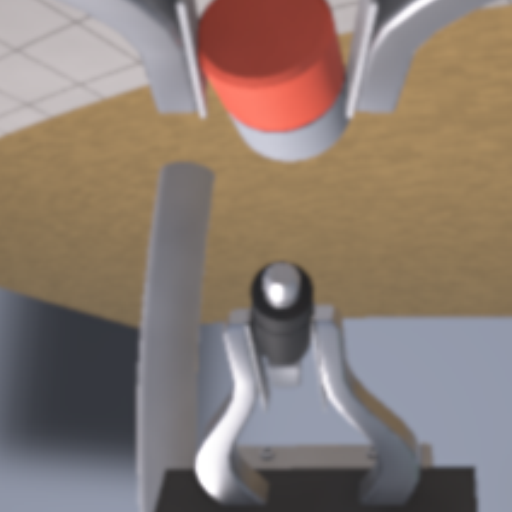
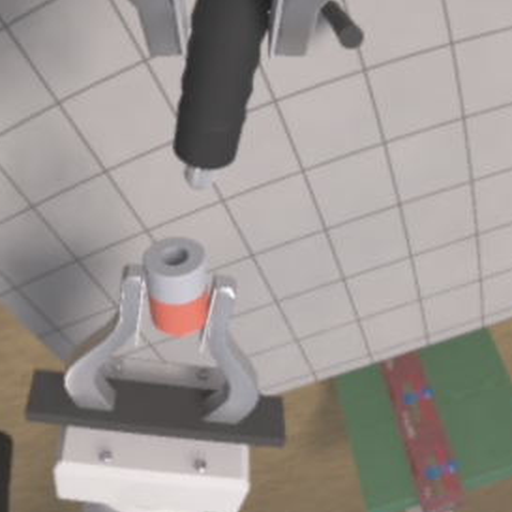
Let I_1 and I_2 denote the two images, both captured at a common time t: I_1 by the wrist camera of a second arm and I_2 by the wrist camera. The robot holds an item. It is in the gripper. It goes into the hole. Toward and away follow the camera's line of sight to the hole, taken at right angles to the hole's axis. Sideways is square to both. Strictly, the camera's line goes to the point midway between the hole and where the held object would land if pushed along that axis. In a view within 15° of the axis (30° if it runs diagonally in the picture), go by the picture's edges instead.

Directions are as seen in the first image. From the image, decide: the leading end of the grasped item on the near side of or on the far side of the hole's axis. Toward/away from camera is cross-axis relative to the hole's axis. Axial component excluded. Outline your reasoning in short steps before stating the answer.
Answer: The first image: tip at (281, 275), hole at (294, 109)
The second image: tip at (198, 182), hole at (174, 256)
Let g be the gap along the axis, d the offset away from the first image's camera, and s the offset to the right in the first image
s ≈ -14.9 mm
In the first image it looks 28.6 mm out along the axis: 0.48 g - 0.87 d - 0.12 s = 28.6
In the second image it looks 15.1 mm out along the axis: 0.75 g + 0.56 d + 0.35 s = 15.1
Solving: g = 35.5 mm, d = -11.2 mm
Answer: Near side

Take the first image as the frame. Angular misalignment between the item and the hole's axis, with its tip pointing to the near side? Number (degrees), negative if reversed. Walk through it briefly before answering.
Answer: Tip at (281, 275)
50 mm back along its center line: (284, 344)
If it were straight, that would be at (317, 323)
The difference has a component of 4.7 px to the near side
At about 3.83 px/mm, that's 4.7 / 3.83 = 1.2 mm
Its tail end leans asin(1.2 / 50) = 1° that way, so its tip points to the far side
Answer: -1

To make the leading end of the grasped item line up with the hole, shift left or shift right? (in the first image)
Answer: Right

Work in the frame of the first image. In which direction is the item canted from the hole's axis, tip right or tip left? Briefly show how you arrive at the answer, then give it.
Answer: Tip at (281, 275)
50 mm back along its center line: (284, 344)
If it were straight, that would be at (317, 323)
The difference has a component of 38.8 px left
At about 3.93 px/mm, that's 38.8 / 3.93 = 9.9 mm
Its tail end leans asin(9.9 / 50) = 11° that way, so its tip points right
Answer: Right
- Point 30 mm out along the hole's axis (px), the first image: (321, 180)
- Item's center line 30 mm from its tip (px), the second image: (221, 60)
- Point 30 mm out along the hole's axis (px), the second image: (166, 163)
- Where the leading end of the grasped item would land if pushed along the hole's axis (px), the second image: (203, 299)
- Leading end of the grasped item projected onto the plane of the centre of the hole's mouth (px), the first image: (236, 216)

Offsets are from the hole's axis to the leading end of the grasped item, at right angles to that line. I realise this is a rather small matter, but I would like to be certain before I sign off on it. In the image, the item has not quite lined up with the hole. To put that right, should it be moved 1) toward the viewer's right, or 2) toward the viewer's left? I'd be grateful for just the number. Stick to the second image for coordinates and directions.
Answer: 2

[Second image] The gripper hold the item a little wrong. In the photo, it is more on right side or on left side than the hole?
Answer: Right side
